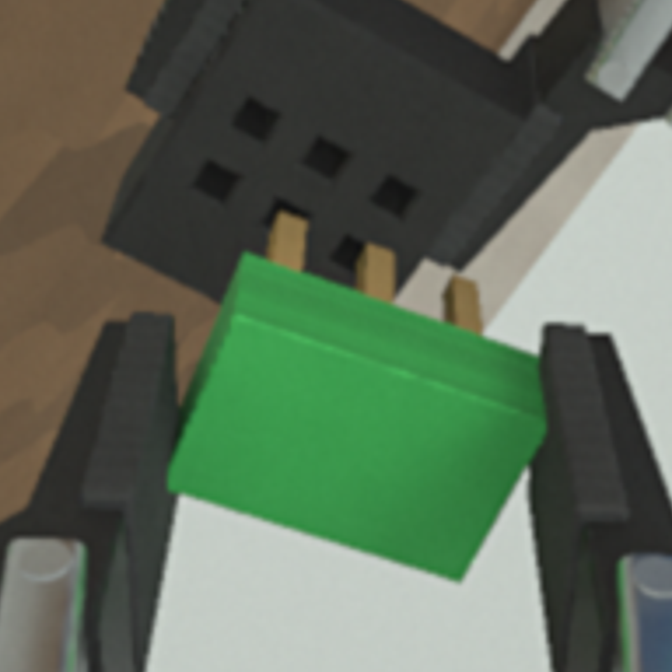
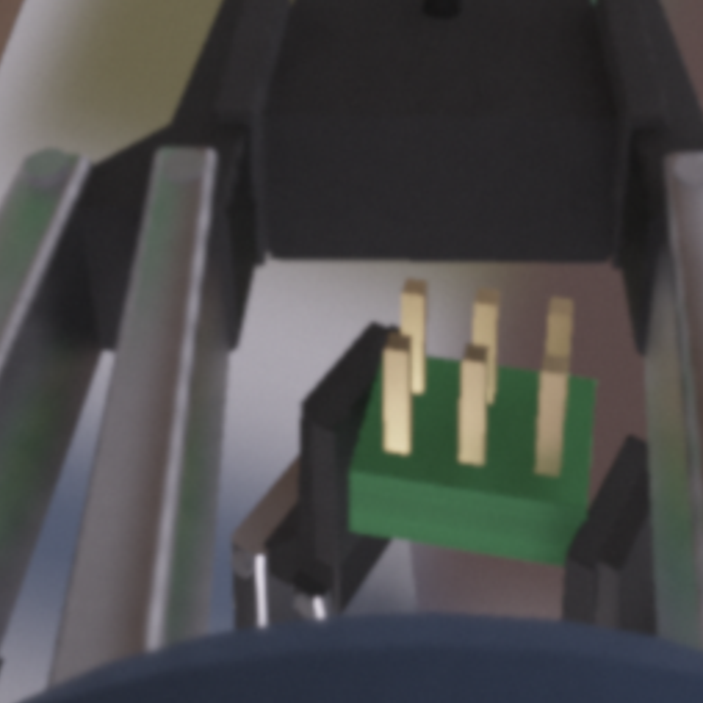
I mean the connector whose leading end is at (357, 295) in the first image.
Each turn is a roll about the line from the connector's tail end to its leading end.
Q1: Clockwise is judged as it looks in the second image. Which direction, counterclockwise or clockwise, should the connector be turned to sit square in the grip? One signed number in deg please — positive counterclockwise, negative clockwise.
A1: -21

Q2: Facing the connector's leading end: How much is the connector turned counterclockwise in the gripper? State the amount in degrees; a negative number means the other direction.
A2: 21

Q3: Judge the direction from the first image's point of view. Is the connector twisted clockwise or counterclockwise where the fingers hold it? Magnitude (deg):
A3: 21 degrees clockwise

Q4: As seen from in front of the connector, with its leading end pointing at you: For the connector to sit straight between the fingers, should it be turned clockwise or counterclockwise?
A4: Clockwise

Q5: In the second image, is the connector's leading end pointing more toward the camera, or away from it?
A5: Toward
